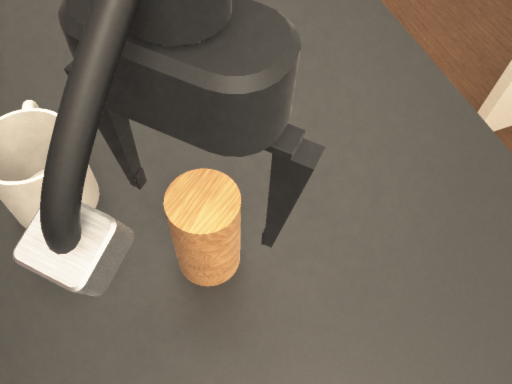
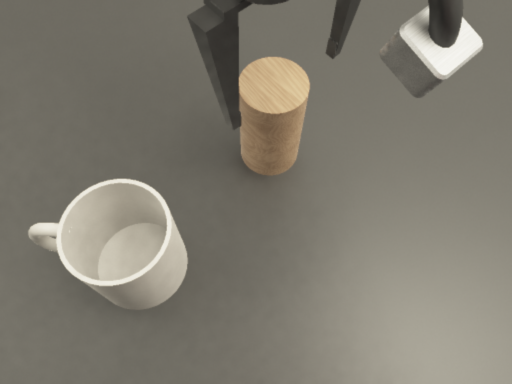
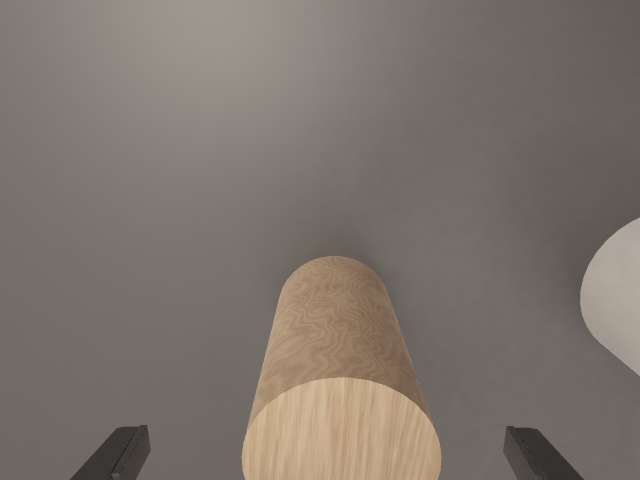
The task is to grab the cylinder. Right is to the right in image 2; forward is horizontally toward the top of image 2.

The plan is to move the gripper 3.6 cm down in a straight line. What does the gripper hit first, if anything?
Nothing
